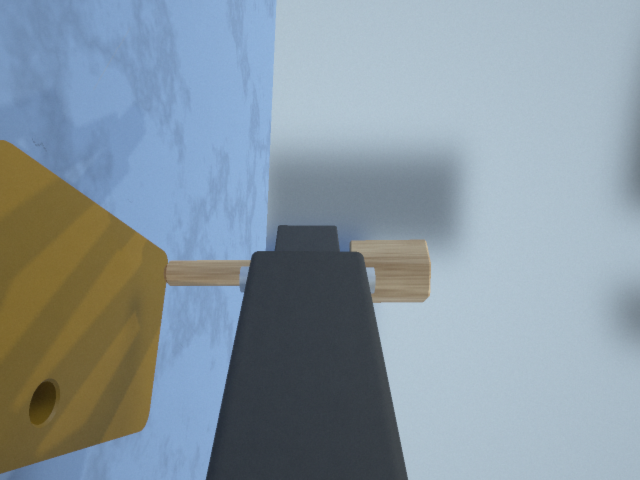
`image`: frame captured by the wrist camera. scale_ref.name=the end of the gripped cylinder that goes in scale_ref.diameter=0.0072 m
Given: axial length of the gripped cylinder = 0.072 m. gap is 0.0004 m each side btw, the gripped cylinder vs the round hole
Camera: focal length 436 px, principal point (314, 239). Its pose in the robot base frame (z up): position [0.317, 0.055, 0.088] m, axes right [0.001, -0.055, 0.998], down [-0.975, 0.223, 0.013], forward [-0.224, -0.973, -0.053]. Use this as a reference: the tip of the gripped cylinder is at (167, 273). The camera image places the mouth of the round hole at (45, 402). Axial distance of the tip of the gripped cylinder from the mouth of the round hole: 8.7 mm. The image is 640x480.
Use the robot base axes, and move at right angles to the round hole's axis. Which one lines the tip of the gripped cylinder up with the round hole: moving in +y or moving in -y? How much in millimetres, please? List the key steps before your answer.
Move down in the image ≈ 30.0 mm, along [-0.91, 0.42, 0.00]
Move away from the camera ≈ -32.9 mm, along [-0.42, -0.91, 0.00]
y: 30.0 × 0.42 + -32.9 × -0.91 = 42.5 mm
So: +y, 42.5 mm
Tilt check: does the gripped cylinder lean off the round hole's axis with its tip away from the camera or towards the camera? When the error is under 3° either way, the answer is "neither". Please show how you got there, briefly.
If it were straight, the gripped cylinder would be seen about 68° from end-on
It's seen about 67° from end-on
Its back end leans 68 - 67 = 1° towards the camera, so its tip points away from the camera
So: neither
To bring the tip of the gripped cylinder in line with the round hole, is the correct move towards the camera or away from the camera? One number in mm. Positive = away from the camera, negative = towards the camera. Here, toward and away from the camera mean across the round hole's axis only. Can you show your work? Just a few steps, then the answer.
Tip at (167, 273), round hole at (45, 402)
Gap along the axis ≈ 8.7 mm
Pushed straight in, it lands at (137, 272)
Its miss has a component of 72.9 px away from the camera
Scale that way ≈ 2.22 px/mm
Offset = 72.9 / 2.22 = 32.8 mm
So: -32.8
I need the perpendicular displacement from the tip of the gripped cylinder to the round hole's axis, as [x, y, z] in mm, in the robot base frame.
[-13.3, 42.4, 0.0]
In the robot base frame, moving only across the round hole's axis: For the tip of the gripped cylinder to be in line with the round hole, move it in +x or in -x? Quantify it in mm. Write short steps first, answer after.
Move down in the image ≈ 30.0 mm, along [-0.91, 0.42, 0.00]
Move away from the camera ≈ -32.9 mm, along [-0.42, -0.91, 0.00]
x: 30.0 × -0.91 + -32.9 × -0.42 = -13.5 mm
So: -x, 13.5 mm
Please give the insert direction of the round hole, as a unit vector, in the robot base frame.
[0.00, 0.00, -1.00]
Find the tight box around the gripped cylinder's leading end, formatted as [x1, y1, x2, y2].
[163, 264, 170, 281]
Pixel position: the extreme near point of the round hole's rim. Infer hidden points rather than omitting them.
(31, 406)
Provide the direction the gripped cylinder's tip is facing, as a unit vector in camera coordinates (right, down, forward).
[-1.00, 0.01, 0.07]
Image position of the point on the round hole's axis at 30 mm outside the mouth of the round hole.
(196, 408)
